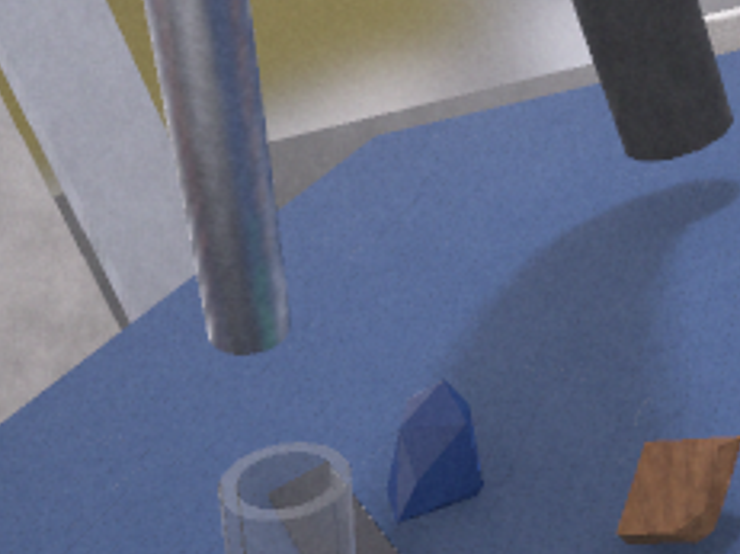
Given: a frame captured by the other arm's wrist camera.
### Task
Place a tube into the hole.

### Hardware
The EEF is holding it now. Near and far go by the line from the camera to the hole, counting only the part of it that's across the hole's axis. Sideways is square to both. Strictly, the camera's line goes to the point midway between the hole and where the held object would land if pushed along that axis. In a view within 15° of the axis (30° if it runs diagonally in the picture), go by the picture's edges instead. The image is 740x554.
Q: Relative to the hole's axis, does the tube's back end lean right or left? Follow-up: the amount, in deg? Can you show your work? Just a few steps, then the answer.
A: Tip at [250, 328]
20 mm back along its center line: [215, 109]
If it were straight, that would be at [226, 85]
The difference has a component of 12.1 px left
At about 15.11 px/mm, that's 12.1 / 15.11 = 0.8 mm
Its back end leans asin(0.8 / 20) = 2° that way, so its tip points right
=> 2° left

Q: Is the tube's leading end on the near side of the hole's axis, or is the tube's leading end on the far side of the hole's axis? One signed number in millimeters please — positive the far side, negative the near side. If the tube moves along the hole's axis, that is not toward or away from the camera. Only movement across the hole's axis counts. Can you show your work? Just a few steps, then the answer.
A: Tip at [250, 328], hole at [285, 479]
Gap along the axis ≈ 14.5 mm
Pushed straight in, it lands at [265, 477]
Its miss has a component of 5.1 px to the far side
Scale that way ≈ 6.89 px/mm
Offset = 5.1 / 6.89 = 0.7 mm
=> +0.7

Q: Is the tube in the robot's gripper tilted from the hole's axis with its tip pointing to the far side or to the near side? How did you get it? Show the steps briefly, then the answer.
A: If it were straight, the tube would be seen about 63° from end-on
It's seen about 50° from end-on
Its back end leans 63 - 50 = 13° to the near side, so its tip points to the far side
=> Far side
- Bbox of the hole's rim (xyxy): [236, 451, 333, 509]
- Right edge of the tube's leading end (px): [291, 322]
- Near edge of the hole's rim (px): [288, 508]
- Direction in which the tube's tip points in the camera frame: [-0.09, 0.82, 0.57]
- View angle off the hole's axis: 54°
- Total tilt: 13°
